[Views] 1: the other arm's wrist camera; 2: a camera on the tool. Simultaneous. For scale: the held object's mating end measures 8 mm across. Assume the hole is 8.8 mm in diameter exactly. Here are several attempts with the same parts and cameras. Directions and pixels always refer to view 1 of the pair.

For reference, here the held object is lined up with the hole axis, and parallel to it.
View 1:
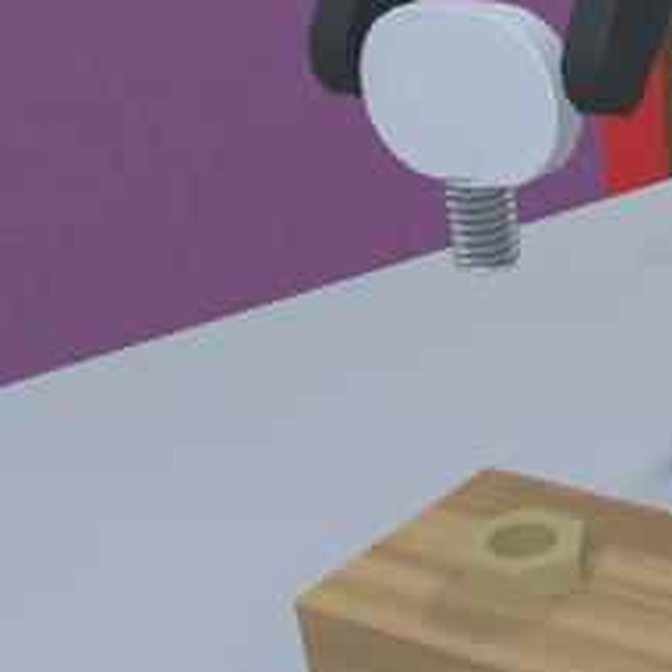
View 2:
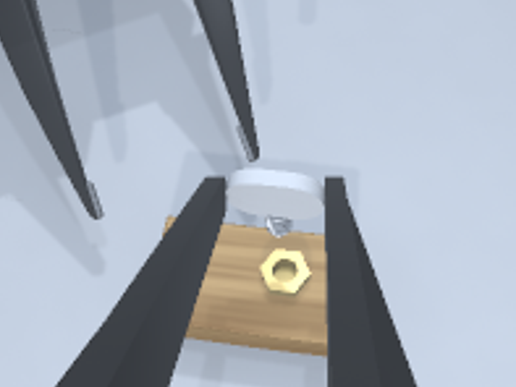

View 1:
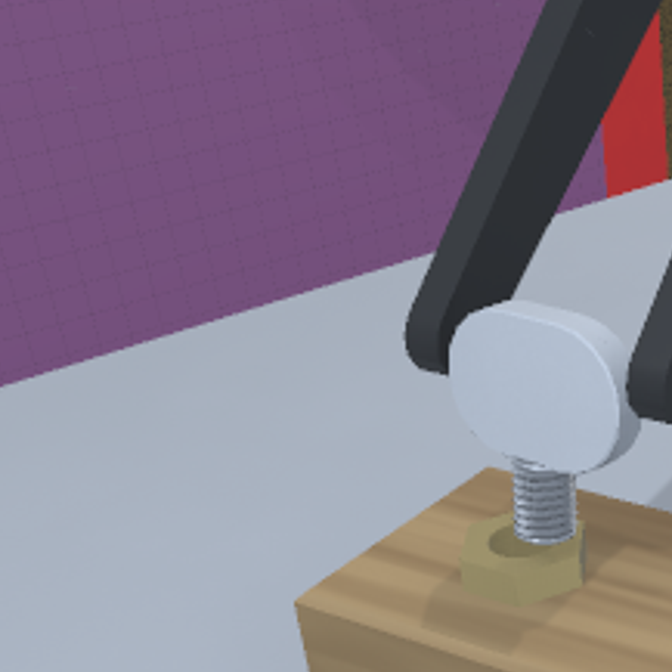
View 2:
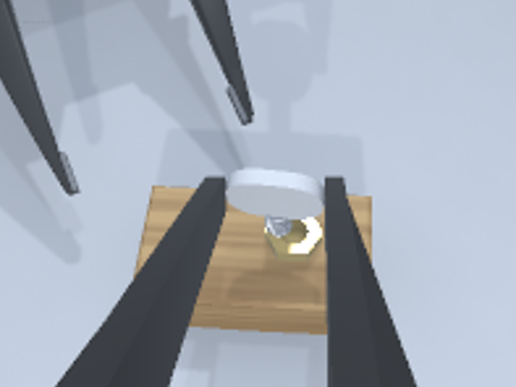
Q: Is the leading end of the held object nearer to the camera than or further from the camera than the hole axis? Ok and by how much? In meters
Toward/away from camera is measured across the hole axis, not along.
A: Nearer, 0.0030 m

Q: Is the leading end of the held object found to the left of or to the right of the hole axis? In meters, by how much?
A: Right, 0.0029 m

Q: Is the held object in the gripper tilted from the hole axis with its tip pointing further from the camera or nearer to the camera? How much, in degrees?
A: Nearer, 5°

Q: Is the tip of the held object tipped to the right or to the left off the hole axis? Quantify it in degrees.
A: Left, 5°
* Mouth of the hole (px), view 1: (522,539)

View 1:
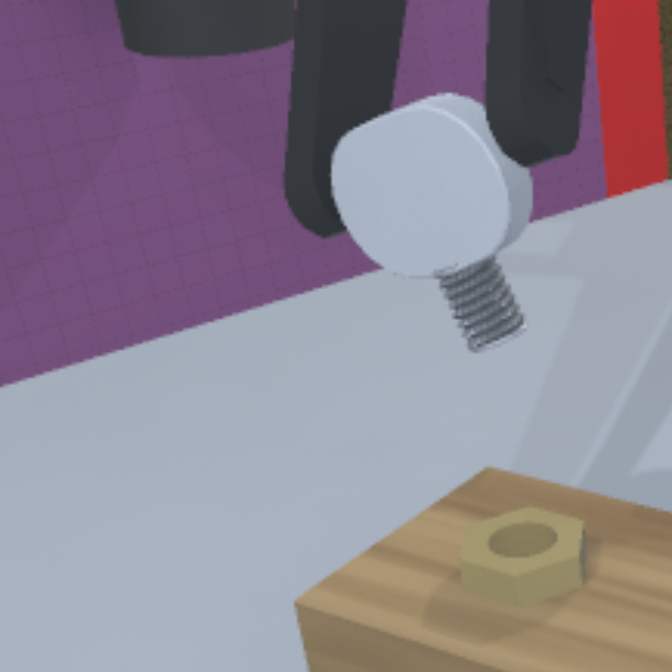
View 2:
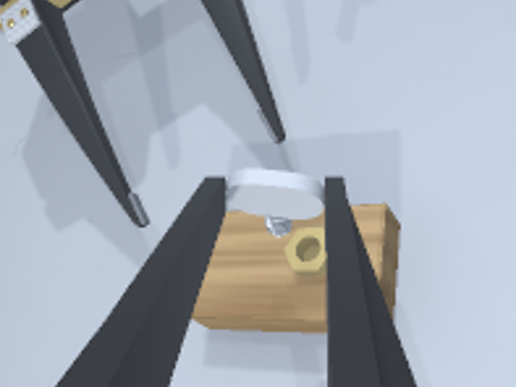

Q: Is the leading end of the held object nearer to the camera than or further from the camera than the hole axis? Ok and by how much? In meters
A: Further, 0.0029 m

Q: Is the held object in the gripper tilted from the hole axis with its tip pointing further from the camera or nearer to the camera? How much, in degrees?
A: Nearer, 11°

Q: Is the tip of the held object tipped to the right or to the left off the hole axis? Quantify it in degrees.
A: Right, 18°
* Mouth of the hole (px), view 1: (522,539)

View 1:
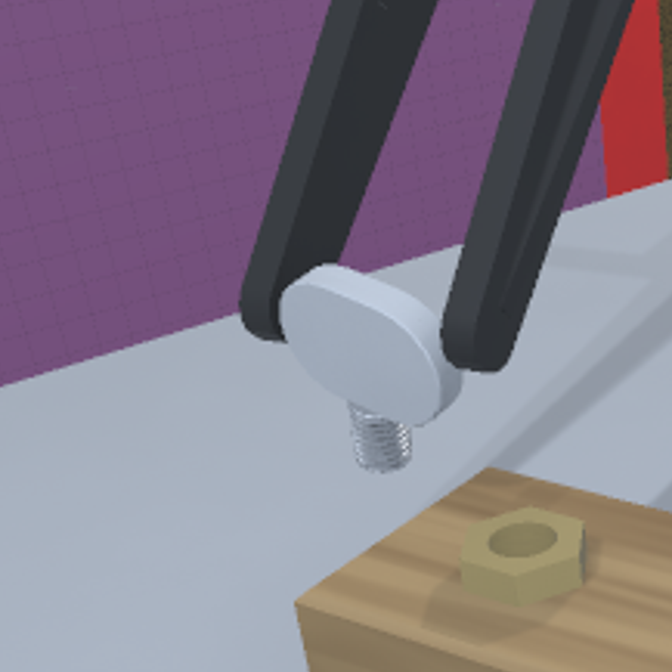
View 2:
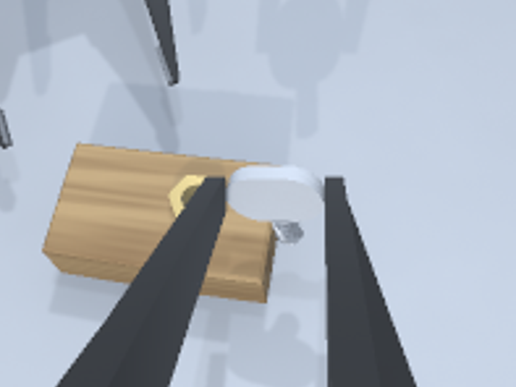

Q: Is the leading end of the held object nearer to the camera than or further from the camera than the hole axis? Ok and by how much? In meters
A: Further, 0.0269 m

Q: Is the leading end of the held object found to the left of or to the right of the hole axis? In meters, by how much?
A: Left, 0.0163 m

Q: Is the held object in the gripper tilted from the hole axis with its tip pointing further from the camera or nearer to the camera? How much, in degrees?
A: Further, 15°

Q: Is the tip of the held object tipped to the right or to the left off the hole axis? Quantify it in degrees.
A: Left, 2°
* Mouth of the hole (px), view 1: (522,539)

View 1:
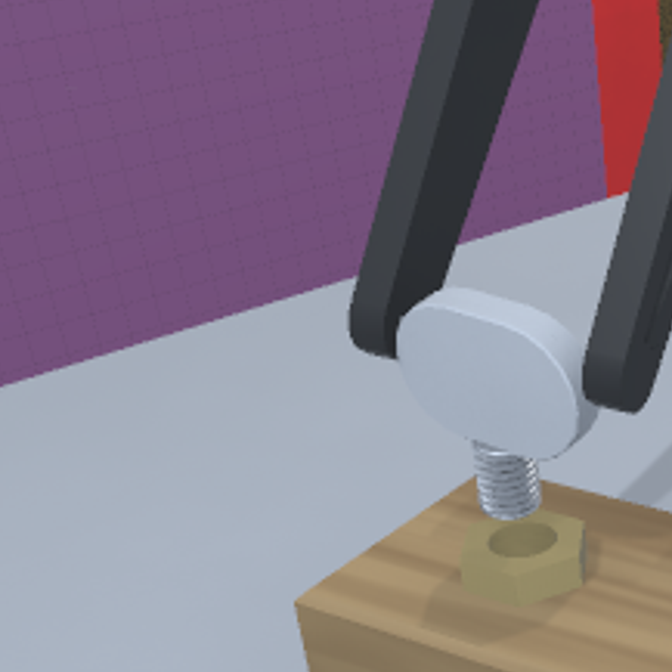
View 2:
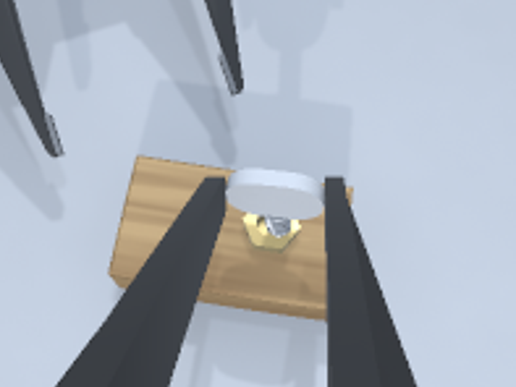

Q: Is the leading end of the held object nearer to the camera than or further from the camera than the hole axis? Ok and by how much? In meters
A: Further, 0.0027 m

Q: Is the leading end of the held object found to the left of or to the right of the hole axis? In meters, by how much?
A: Left, 0.0009 m

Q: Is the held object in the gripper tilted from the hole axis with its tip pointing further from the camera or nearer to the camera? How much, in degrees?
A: Further, 8°

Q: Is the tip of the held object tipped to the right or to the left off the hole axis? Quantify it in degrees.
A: 0°
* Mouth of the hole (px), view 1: (522,539)
